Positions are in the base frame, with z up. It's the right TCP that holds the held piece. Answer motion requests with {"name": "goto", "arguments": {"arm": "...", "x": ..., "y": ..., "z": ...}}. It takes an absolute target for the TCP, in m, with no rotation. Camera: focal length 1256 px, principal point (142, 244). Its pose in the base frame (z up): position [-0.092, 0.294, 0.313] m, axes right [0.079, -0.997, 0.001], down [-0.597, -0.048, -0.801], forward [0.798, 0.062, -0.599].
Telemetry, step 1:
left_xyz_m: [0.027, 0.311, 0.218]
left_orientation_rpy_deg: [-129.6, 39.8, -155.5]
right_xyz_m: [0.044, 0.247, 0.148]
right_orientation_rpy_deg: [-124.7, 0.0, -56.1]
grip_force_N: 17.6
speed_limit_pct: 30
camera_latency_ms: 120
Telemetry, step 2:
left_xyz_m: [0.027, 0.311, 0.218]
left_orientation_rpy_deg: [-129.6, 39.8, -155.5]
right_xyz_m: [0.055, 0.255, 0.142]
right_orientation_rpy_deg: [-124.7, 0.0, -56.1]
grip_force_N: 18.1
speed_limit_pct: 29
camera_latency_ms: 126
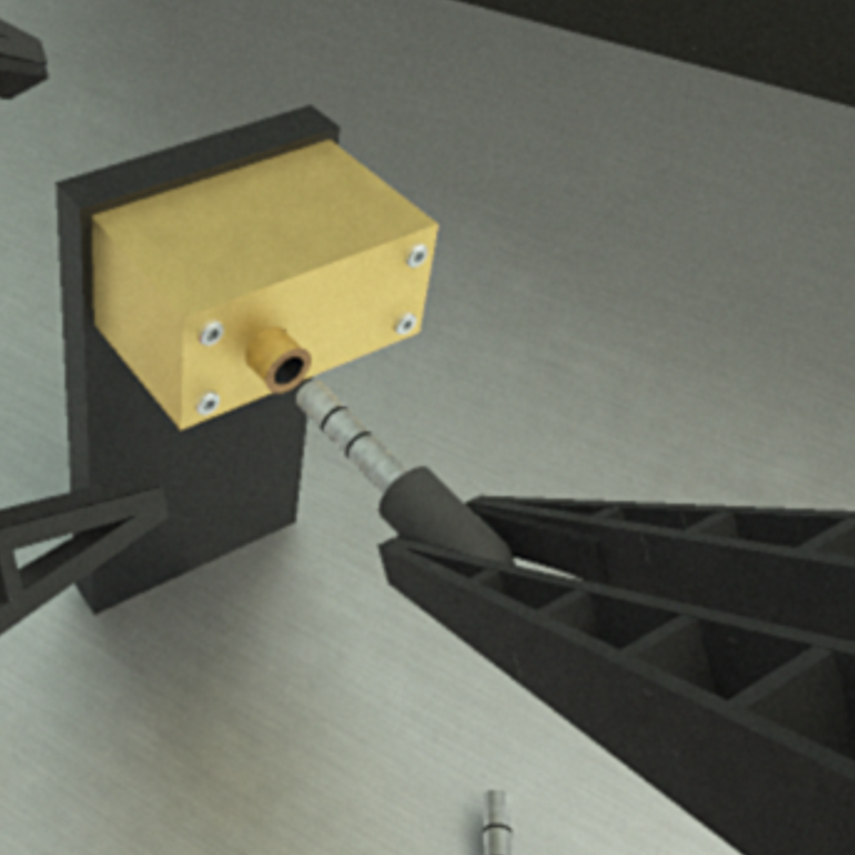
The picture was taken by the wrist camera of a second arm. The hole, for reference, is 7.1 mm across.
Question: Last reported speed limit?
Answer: 29%
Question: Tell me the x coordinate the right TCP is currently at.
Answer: 0.055
